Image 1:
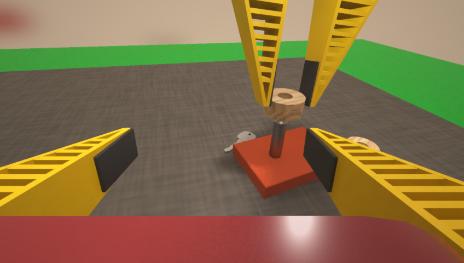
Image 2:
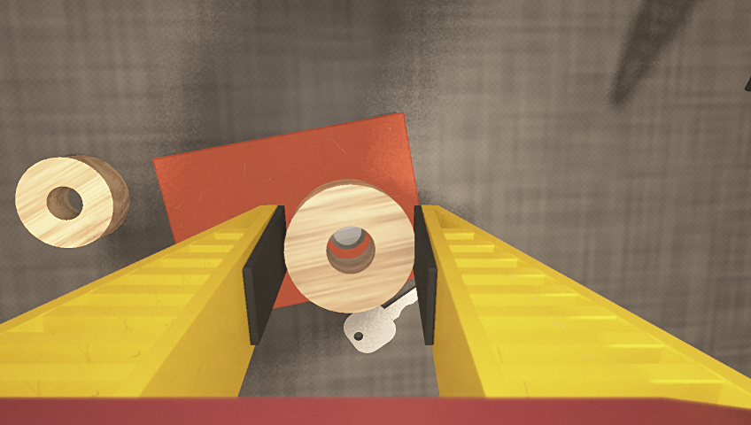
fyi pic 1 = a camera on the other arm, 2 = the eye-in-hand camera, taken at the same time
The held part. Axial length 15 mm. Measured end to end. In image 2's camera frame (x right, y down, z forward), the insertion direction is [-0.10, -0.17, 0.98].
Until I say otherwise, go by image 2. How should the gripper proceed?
It's lined up and straight, so push it straight on.
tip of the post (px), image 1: (281, 119)
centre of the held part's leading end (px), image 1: (282, 111)
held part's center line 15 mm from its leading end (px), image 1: (285, 95)
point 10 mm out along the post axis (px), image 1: (282, 108)
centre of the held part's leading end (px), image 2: (348, 237)
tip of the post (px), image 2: (347, 231)
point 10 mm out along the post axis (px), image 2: (348, 238)
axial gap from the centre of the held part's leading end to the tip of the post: 6.9 mm
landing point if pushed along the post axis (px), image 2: (347, 232)
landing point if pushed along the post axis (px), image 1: (281, 118)
